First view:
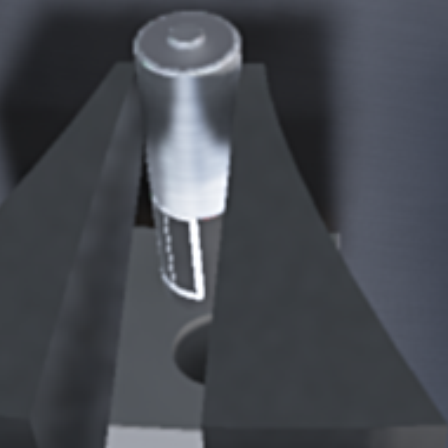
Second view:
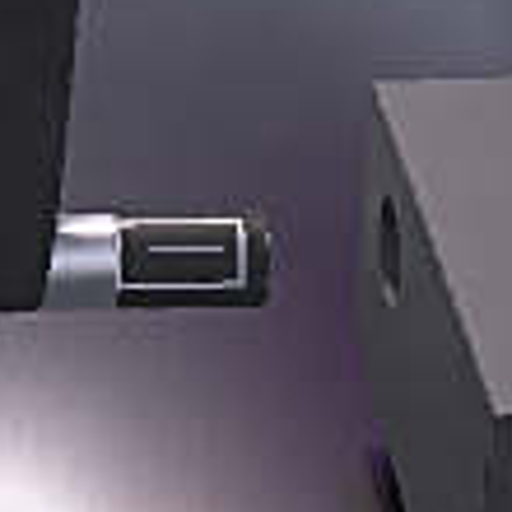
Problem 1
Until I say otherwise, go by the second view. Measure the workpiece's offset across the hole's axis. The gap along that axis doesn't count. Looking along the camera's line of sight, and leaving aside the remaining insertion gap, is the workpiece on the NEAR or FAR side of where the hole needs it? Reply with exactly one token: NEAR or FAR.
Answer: NEAR
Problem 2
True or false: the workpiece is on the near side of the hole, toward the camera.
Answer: True
